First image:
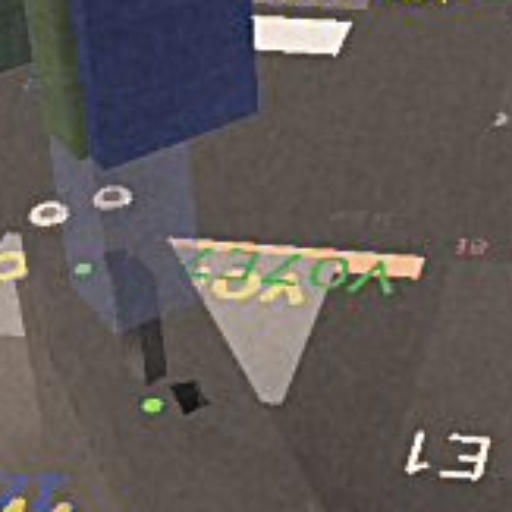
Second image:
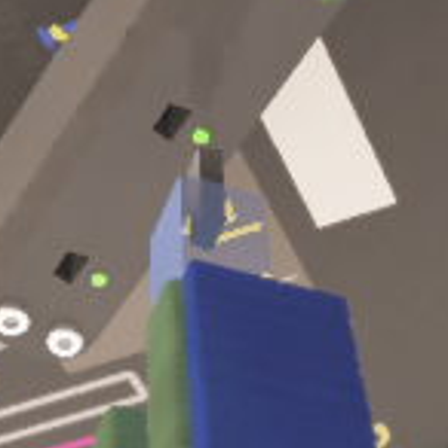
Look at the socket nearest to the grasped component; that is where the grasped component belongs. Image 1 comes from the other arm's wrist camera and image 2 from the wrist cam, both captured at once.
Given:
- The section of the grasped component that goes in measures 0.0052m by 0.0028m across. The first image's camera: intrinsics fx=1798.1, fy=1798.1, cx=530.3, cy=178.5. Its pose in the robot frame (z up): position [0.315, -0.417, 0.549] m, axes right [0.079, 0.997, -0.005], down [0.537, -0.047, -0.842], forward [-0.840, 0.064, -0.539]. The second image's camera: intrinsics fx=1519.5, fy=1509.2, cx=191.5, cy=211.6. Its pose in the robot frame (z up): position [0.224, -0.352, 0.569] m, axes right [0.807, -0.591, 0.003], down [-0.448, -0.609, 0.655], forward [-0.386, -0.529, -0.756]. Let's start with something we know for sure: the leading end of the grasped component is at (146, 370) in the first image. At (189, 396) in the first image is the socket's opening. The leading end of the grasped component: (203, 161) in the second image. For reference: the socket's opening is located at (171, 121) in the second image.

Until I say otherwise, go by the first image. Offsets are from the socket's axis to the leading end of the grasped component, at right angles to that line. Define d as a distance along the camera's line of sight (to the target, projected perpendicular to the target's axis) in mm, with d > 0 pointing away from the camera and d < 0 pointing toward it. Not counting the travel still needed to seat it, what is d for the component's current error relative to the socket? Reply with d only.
-1.0

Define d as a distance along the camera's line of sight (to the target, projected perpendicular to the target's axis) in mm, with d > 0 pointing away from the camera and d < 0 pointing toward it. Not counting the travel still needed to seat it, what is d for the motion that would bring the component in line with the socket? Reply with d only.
1.0

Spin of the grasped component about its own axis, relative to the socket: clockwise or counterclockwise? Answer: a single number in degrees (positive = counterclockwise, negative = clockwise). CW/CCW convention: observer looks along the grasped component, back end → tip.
11

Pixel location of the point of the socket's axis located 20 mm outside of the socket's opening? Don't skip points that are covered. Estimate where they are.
(173, 259)

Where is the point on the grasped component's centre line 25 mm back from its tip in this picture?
(123, 188)

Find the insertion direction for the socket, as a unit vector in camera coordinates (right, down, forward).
[-0.03, 0.81, 0.59]

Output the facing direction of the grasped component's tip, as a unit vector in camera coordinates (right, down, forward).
[-0.03, 0.82, 0.58]

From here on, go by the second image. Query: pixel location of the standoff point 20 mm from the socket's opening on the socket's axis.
(176, 217)

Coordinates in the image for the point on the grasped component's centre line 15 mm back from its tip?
(207, 237)

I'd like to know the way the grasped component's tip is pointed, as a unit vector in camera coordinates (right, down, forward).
[-0.03, -0.61, 0.79]

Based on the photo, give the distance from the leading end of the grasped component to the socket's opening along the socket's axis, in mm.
5.8 mm

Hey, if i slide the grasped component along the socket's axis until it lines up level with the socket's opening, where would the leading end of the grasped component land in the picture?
(201, 135)

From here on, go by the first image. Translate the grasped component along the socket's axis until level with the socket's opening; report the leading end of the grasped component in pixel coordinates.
(151, 407)
